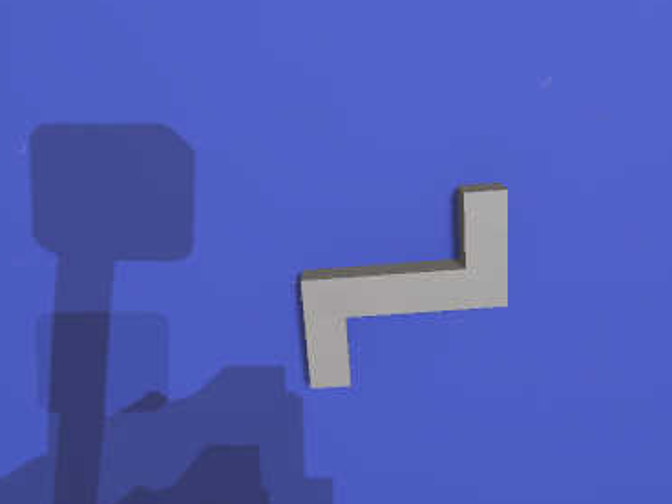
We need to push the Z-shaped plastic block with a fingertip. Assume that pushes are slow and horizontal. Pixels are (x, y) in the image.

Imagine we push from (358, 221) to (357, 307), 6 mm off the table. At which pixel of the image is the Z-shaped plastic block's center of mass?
(403, 287)

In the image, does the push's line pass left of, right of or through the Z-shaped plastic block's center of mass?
Left of it

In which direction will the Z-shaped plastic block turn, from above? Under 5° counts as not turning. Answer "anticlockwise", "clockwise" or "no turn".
anticlockwise
